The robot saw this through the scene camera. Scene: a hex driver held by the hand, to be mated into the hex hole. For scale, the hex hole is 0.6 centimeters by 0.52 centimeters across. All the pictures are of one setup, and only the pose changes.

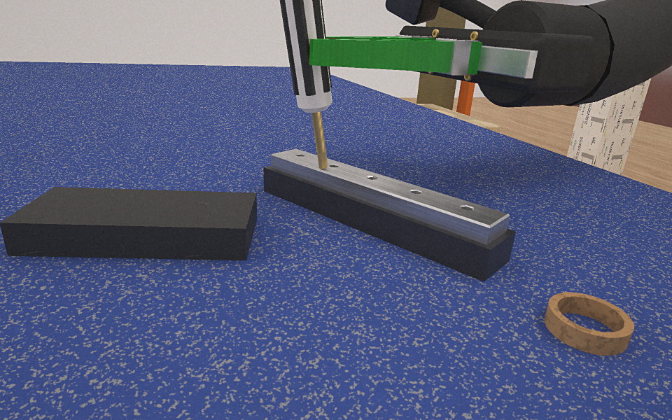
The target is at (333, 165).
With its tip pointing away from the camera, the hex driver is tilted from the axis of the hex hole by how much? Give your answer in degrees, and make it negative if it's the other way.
5.5

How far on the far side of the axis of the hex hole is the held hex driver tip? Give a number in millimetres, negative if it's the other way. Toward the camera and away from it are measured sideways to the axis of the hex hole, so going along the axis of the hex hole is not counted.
-6.3
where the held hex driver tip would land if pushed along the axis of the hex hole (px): (323, 168)
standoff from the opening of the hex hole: 0.6 mm

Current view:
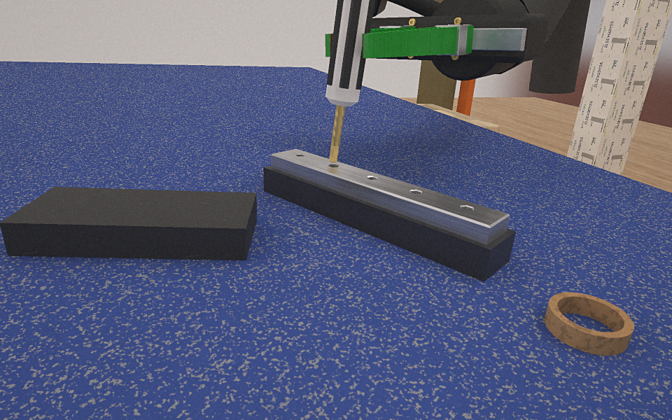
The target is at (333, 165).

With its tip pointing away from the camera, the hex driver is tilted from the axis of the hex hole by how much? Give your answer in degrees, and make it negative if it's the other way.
0.2

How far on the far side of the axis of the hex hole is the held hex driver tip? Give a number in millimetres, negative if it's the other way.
4.0
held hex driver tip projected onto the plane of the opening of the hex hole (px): (332, 163)
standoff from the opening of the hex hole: 1.5 mm

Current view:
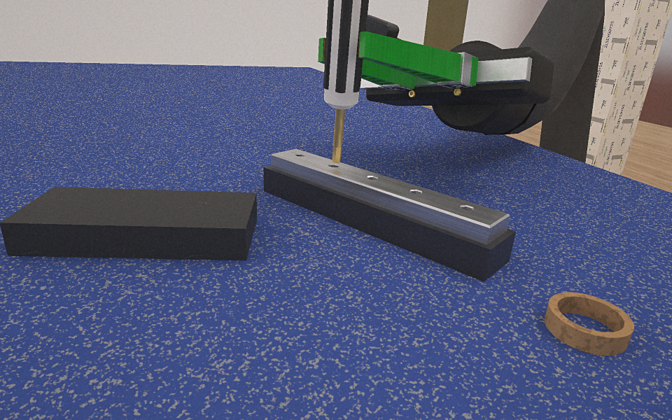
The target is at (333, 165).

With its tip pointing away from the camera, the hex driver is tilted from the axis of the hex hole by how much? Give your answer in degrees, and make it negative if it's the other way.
9.4

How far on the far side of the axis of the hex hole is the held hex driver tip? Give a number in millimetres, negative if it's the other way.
0.4
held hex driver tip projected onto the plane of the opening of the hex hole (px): (336, 165)
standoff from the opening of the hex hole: 2.5 mm

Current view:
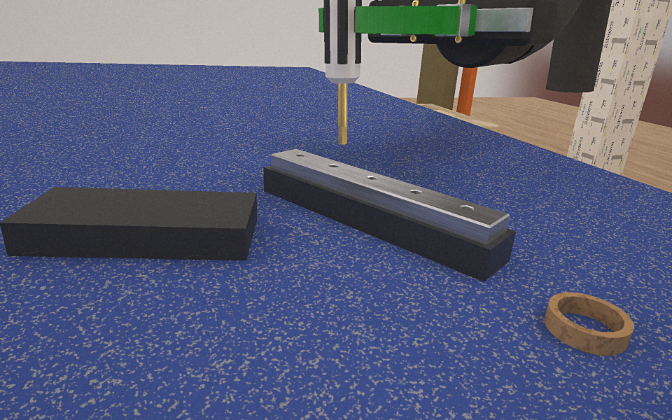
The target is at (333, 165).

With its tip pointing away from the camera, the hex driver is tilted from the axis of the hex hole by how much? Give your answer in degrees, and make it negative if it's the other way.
-0.4

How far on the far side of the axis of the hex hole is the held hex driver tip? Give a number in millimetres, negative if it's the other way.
-2.6
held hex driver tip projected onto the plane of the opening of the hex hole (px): (341, 167)
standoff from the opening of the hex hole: 14.1 mm

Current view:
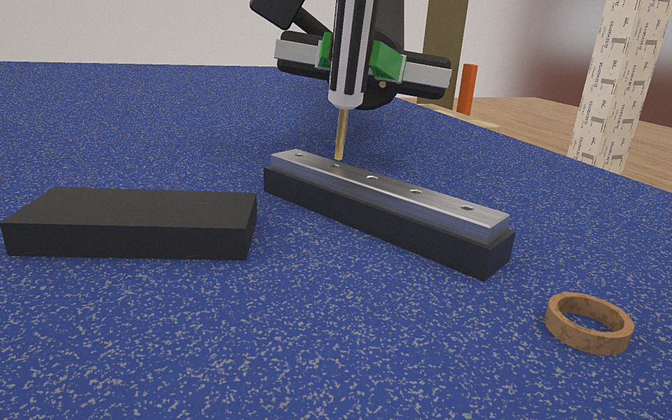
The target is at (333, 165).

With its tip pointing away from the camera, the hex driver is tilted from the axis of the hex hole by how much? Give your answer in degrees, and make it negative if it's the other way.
14.7

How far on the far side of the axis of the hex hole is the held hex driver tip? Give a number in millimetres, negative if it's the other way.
2.9
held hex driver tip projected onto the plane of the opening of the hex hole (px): (337, 164)
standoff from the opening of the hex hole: 3.8 mm

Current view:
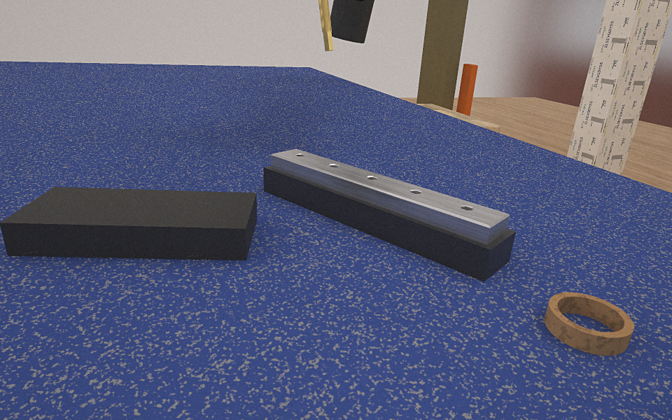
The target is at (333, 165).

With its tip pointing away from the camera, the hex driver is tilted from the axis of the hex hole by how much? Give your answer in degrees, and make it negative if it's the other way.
-2.6

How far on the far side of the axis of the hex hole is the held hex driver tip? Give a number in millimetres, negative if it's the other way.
9.9
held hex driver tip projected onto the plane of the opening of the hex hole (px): (324, 160)
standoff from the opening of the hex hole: 62.8 mm

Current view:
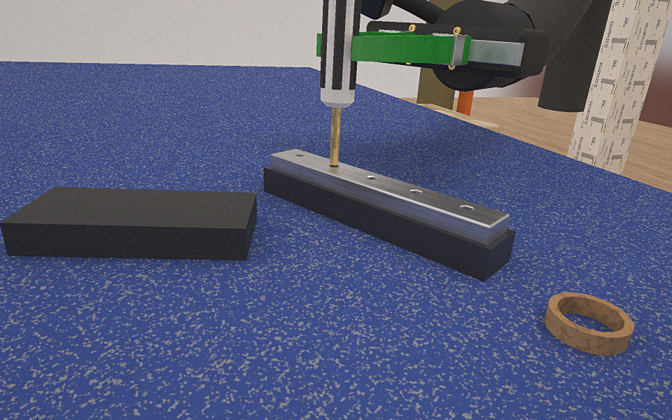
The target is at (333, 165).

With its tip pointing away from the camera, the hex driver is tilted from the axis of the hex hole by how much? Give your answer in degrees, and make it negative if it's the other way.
0.0

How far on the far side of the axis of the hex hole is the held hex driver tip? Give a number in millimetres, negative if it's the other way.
0.0
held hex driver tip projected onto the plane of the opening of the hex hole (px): (333, 165)
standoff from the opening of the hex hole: 0.8 mm

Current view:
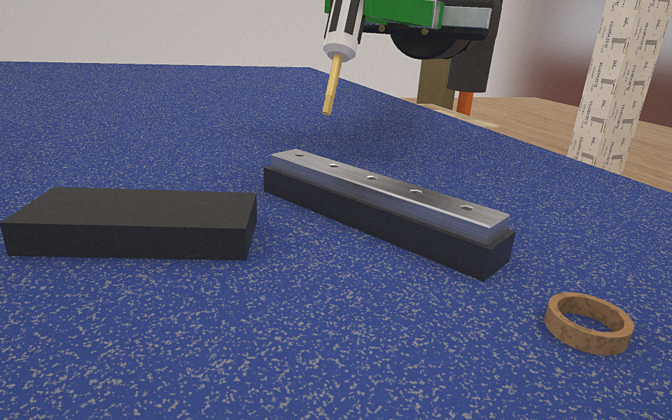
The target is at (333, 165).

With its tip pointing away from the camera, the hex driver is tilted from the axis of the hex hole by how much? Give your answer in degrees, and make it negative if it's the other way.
-29.7

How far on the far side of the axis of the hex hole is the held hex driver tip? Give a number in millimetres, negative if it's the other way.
-5.4
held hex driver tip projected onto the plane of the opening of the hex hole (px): (323, 168)
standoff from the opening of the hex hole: 30.8 mm
